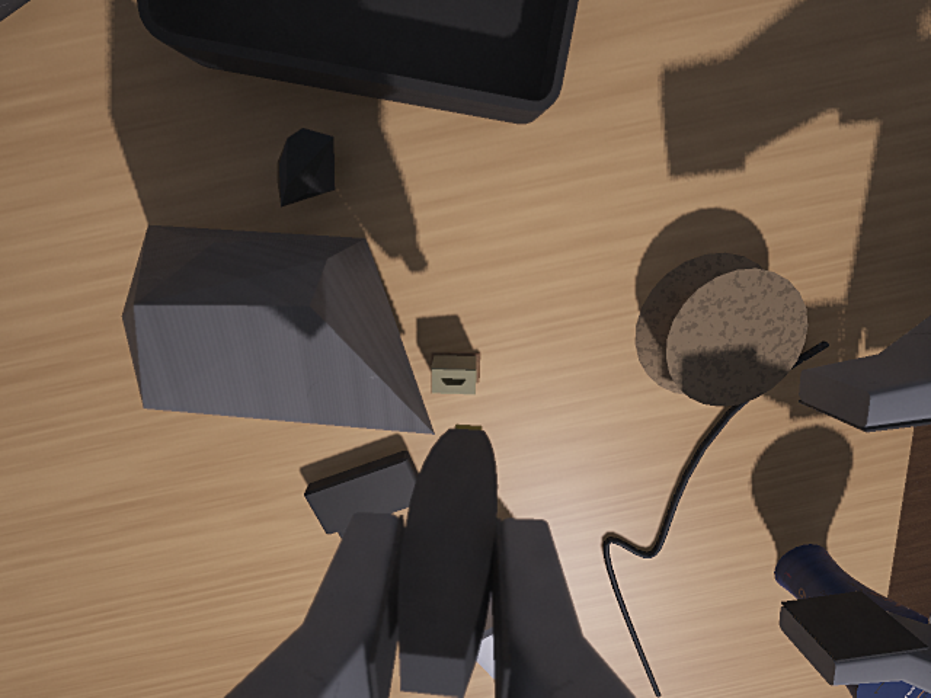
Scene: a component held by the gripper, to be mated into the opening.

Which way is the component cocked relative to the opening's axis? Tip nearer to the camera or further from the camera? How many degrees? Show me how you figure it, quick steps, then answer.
If it were straight, the component would be seen about 28° from end-on
It's seen about 31° from end-on
Its back end leans 31 - 28 = 3° further from the camera, so its tip points nearer to the camera
Answer: nearer, 3°
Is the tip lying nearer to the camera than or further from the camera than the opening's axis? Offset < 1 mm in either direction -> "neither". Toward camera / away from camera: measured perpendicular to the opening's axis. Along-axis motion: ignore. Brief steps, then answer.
Tip at [468, 427], opening at [453, 381]
Gap along the axis ≈ 22.3 mm
Pushed straight in, it lands at [469, 395]
Its miss has a component of 12.4 px further from the camera
Scale that way ≈ 2.76 px/mm
Offset = 12.4 / 2.76 = 4.5 mm
Answer: further
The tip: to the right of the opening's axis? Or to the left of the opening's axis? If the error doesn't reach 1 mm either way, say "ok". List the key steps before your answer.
Tip at [468, 427], opening at [453, 381]
Gap along the axis ≈ 22.3 mm
Pushed straight in, it lands at [469, 395]
Its miss has a component of 17.2 px to the right
Scale that way ≈ 3.0 px/mm
Offset = 17.2 / 3.0 = 5.7 mm
Answer: right
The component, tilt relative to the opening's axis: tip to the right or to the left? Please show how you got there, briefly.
Tip at [468, 427]
50 mm back along its center line: [447, 572]
If it were straight, that would be at [464, 564]
The difference has a component of 16.9 px to the left
At about 5.62 px/mm, that's 16.9 / 5.62 = 3.0 mm
Its back end leans asin(3.0 / 50) = 3° that way, so its tip points to the right
Answer: right
